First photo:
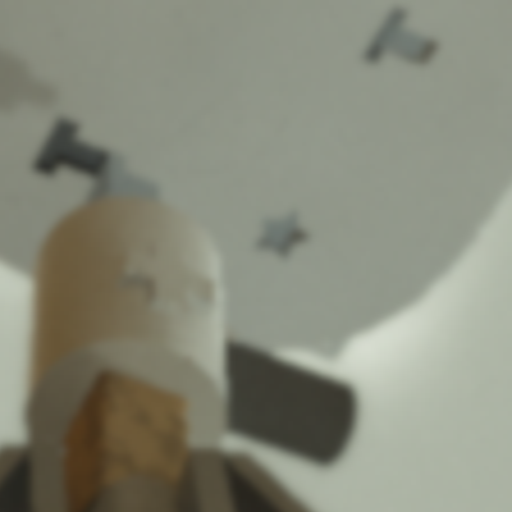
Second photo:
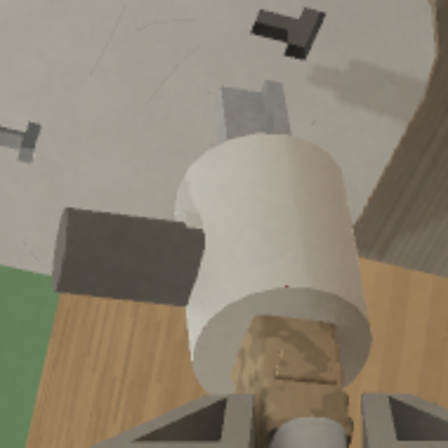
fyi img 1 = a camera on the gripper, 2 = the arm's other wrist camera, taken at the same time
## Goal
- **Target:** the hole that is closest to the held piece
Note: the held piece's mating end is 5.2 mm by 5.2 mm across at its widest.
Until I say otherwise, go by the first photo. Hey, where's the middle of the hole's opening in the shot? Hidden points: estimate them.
(74, 154)
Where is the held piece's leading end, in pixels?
(126, 184)
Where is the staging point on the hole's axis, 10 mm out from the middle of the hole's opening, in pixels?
(81, 215)
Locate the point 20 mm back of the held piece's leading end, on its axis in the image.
(125, 337)
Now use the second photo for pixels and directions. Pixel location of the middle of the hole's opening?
(285, 29)
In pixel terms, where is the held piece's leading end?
(245, 99)
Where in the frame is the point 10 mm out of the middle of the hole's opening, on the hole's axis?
(287, 100)
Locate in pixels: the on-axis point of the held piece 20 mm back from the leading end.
(269, 264)
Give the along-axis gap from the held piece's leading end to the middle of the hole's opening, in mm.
7.7
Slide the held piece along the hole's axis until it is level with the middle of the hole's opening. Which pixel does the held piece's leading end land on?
(246, 45)
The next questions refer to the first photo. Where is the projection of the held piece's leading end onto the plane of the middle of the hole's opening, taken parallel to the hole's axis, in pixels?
(117, 138)
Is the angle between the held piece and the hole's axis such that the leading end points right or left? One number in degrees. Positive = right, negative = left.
6
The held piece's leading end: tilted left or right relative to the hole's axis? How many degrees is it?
6 degrees right
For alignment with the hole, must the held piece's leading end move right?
no
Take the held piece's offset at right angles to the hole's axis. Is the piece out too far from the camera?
No
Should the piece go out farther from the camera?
Yes
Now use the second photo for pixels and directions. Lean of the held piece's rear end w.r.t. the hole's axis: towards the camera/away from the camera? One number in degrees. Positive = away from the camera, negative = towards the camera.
-1
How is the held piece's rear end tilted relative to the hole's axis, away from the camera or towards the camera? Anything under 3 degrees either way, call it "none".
none
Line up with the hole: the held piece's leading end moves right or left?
right
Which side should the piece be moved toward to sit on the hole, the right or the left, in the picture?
right
